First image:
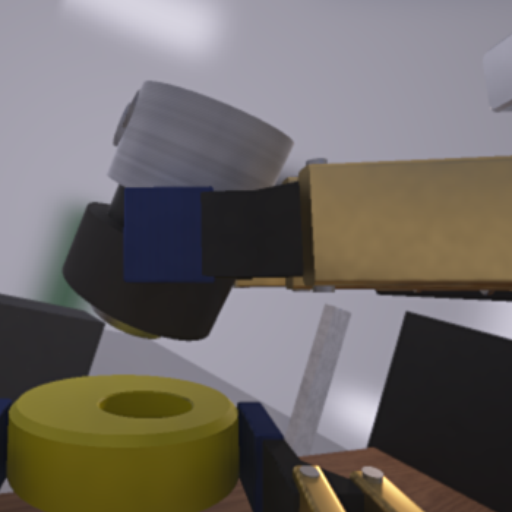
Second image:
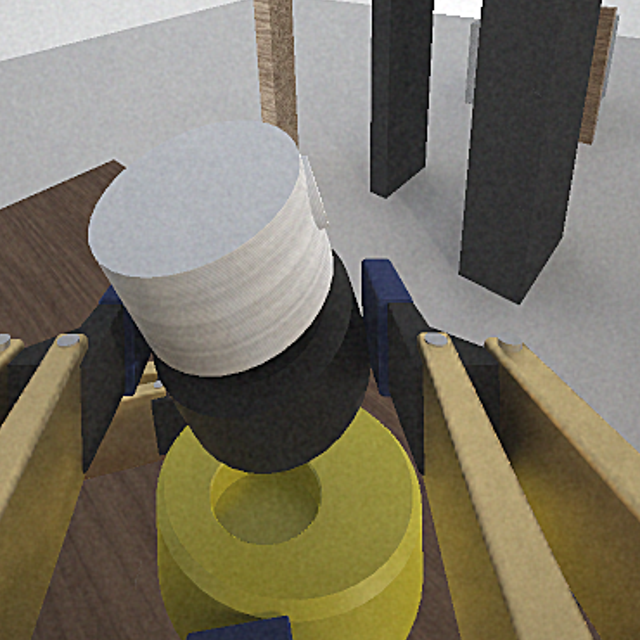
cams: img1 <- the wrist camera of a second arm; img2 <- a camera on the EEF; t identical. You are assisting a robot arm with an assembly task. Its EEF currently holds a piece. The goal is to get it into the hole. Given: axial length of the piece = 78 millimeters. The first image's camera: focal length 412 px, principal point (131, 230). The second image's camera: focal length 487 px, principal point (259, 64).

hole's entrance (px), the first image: (145, 403)
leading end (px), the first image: (128, 315)
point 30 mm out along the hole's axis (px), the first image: (145, 314)
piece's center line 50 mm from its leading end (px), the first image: (183, 191)
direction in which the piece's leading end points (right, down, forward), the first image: [-0.38, 0.90, 0.19]
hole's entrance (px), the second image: (265, 488)
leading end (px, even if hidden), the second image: (282, 376)
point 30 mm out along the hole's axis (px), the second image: (263, 388)
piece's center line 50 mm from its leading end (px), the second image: (230, 263)
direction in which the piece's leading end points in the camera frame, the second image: [0.30, 0.86, 0.41]
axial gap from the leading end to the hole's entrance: 29.0 mm
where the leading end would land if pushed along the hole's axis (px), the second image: (284, 469)
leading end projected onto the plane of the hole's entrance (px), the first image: (127, 397)
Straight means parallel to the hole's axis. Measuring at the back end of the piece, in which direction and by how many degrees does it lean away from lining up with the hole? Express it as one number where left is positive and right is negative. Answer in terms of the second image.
+16°
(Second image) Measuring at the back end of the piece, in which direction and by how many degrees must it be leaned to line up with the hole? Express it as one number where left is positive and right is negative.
-16°
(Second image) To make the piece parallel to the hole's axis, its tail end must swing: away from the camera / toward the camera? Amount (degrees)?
away, 24°
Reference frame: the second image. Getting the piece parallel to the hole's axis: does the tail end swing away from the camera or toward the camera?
away
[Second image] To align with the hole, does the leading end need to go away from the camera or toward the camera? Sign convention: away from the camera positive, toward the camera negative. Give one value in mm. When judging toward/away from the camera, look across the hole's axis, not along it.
-6.6
